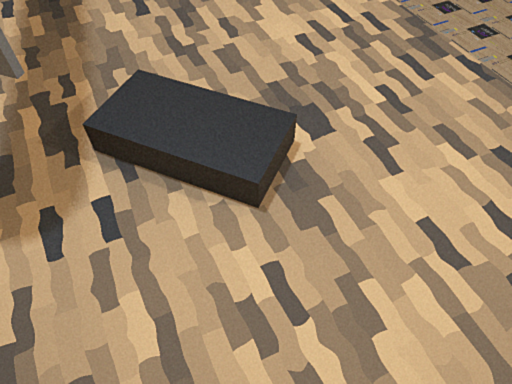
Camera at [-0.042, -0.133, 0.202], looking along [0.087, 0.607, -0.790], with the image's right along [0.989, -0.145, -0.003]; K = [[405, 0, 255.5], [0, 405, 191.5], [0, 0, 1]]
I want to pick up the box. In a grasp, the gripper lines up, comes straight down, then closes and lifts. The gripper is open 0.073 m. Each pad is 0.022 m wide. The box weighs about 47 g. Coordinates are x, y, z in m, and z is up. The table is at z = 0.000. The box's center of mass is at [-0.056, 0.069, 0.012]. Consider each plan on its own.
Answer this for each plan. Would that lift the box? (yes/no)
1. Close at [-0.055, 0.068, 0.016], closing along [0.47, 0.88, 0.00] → yes
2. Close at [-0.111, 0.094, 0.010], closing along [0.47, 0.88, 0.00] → no
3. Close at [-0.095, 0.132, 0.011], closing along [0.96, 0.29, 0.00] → no
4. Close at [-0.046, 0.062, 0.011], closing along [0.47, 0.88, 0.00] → yes
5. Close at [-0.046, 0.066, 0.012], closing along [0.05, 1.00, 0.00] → no
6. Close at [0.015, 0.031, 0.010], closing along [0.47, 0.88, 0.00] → no
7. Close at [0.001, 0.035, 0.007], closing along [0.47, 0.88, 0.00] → yes
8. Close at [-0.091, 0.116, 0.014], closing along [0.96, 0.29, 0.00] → no
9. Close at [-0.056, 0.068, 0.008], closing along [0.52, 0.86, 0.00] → yes
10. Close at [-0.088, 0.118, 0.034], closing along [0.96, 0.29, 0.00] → no
